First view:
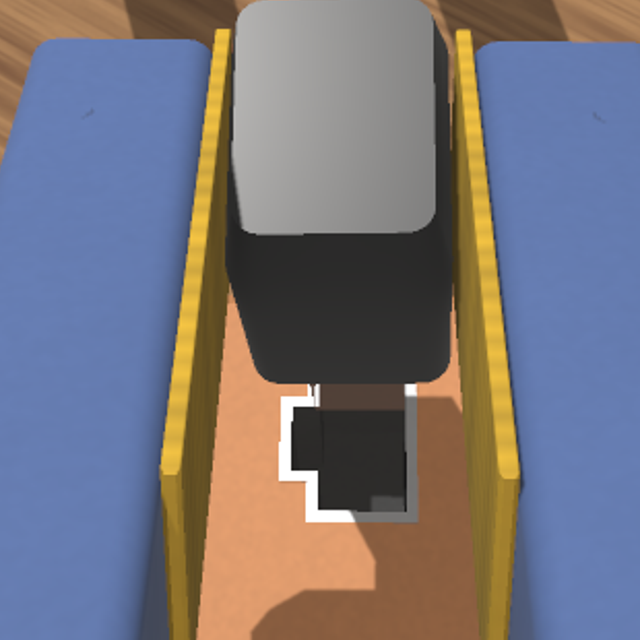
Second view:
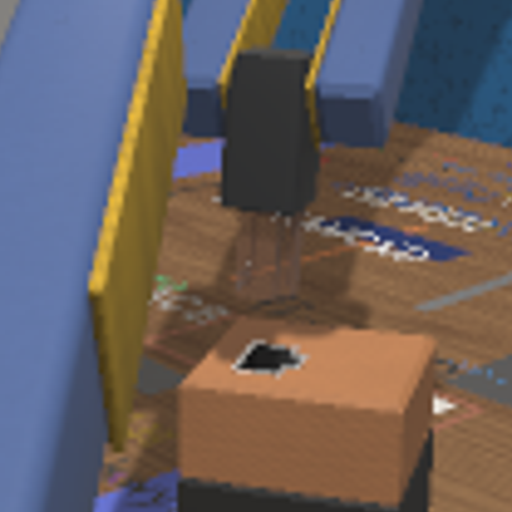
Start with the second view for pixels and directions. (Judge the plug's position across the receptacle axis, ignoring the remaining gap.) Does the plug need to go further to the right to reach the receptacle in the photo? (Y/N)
Y
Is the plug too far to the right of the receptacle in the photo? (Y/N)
N
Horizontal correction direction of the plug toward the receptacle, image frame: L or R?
R
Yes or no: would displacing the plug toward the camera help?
No
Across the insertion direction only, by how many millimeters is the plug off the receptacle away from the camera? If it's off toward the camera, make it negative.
-3.3 mm
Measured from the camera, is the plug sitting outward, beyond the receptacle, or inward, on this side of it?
Inward
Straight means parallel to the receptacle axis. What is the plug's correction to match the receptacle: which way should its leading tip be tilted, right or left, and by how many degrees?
Right, 3 degrees
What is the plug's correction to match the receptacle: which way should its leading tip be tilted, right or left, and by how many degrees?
Right, 3 degrees
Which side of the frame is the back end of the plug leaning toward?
Right
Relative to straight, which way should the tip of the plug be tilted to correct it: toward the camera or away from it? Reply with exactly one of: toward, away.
away
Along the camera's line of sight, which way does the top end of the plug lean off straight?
Away from the camera
